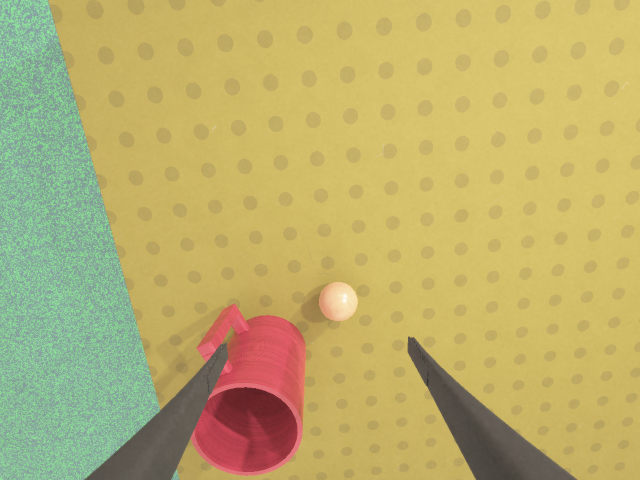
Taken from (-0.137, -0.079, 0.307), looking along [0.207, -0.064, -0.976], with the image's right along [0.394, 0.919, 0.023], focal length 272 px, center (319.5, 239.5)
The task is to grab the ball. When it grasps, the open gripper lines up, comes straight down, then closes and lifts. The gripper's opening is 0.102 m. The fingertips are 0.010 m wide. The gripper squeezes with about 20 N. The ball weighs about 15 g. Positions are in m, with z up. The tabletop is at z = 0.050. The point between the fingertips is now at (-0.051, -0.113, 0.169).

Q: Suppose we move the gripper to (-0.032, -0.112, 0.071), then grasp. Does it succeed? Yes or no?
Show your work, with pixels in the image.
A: Open fingertips: (271, 302) and (380, 298)
Their height above the table: 0.021 m
Way in: clear.
The fingers overlap it by 0.016 m from their tips.
Width at the pads: 0.035 m
Once gripped, the pads press on it about 10° from head-on.
Weight: about 15 g
Center of mass: (338, 301), 0.003 m horizontally from the middle of where it's gripped
The pads can hold that.
Answer: Yes

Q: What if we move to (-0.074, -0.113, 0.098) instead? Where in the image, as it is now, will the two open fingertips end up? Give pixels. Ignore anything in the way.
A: (242, 273) and (368, 269)

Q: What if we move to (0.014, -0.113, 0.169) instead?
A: (277, 436) and (442, 429)
